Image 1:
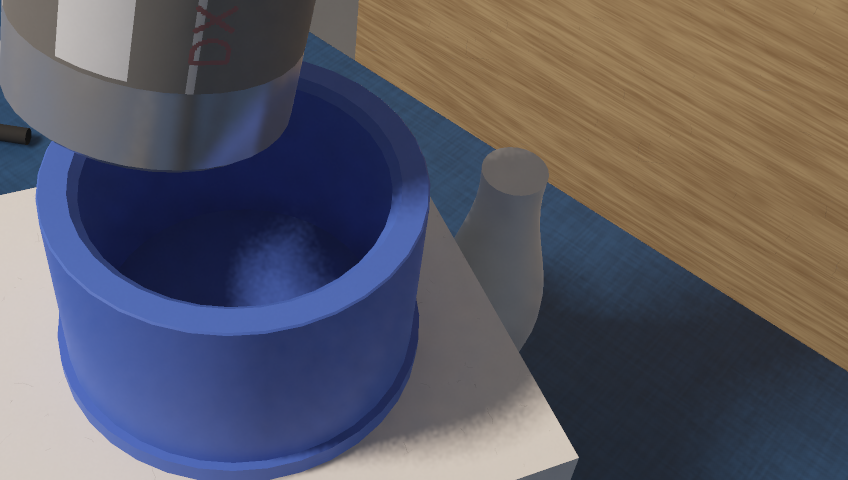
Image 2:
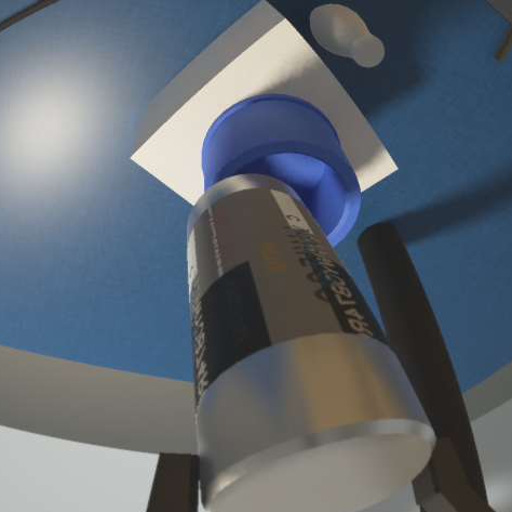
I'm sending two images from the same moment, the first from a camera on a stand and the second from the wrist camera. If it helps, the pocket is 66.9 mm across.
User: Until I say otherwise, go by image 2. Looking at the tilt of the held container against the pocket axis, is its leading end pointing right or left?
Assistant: Left
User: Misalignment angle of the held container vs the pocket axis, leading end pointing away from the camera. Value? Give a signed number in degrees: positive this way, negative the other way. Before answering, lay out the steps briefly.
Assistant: If it were straight, the held container would be seen about 42° from end-on
It's seen about 30° from end-on
Its back end leans 42 - 30 = 12° towards the camera, so its leading end points away from the camera
=> 12
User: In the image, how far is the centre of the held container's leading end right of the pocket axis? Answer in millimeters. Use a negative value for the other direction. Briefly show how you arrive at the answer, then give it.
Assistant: Leading end at [247, 229], pocket at [284, 211]
Gap along the axis ≈ 15.5 mm
Pushed straight in, it lands at [245, 209]
Its miss has a component of 37.9 px left
Scale that way ≈ 1.94 px/mm
Offset = 37.9 / 1.94 = 19.5 mm
=> -19.5
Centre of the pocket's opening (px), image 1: [237, 177]
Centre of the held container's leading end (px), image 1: [149, 93]
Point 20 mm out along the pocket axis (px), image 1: [235, 108]
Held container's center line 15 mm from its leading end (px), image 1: [157, 30]
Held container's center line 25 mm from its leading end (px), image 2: [257, 257]
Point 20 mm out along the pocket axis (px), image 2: [290, 237]
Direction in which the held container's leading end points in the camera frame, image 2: [-0.05, -0.61, 0.79]
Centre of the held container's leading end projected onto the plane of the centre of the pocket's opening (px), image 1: [155, 146]
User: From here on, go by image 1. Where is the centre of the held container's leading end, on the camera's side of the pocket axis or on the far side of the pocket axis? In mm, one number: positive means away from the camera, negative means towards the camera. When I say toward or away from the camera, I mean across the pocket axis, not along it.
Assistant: 10.8
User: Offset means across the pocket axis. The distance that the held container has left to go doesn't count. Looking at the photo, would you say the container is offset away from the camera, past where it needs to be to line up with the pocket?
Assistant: Yes
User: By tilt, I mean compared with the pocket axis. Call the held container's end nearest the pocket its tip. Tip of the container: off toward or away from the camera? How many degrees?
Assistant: Toward, 9°
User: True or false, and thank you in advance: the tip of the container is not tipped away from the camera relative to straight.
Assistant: True
